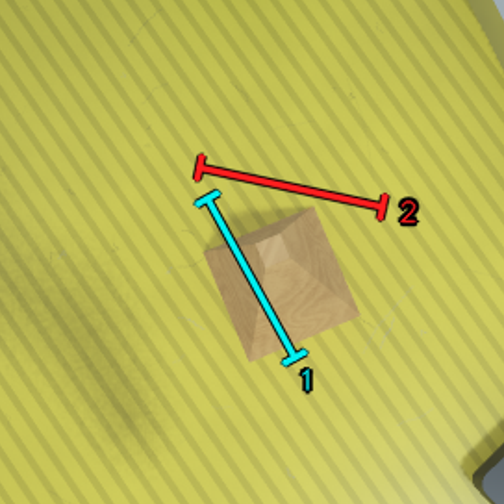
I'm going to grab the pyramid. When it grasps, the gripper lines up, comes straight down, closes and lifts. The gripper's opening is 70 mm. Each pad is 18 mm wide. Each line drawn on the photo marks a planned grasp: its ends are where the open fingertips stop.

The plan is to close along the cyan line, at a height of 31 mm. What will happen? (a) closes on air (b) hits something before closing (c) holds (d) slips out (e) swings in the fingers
c
